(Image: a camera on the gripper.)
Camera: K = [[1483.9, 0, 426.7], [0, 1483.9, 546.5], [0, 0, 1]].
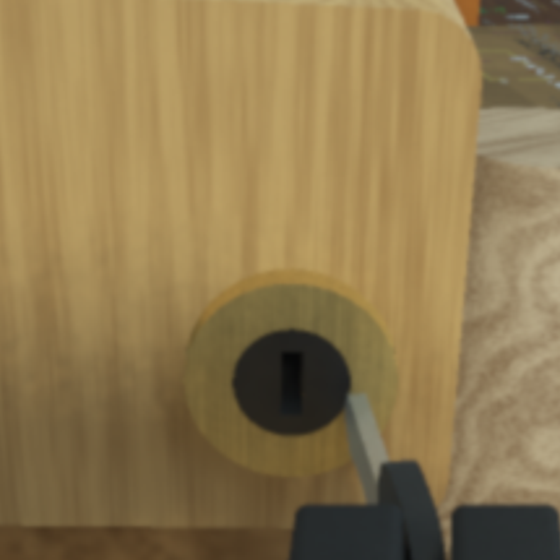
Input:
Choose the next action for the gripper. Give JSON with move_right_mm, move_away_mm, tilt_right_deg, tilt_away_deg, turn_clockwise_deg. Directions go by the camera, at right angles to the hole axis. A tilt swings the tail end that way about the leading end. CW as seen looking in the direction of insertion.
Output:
{"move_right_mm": -6.9, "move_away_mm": -4.1, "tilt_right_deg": -6, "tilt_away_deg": 1, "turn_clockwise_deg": 4}
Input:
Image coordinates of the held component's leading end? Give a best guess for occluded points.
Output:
(353, 413)
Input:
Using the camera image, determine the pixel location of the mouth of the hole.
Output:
(291, 383)
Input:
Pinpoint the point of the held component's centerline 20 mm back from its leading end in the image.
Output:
(381, 496)
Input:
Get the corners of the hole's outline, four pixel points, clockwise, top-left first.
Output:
(281, 350), (303, 351), (302, 415), (280, 415)
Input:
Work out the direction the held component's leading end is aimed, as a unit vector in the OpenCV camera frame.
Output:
[-0.18, -0.51, 0.84]
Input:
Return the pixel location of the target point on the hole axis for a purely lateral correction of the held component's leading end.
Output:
(292, 384)
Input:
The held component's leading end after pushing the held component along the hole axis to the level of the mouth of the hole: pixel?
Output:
(353, 412)
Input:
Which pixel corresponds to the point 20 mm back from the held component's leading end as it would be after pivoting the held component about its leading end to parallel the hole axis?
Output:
(362, 499)
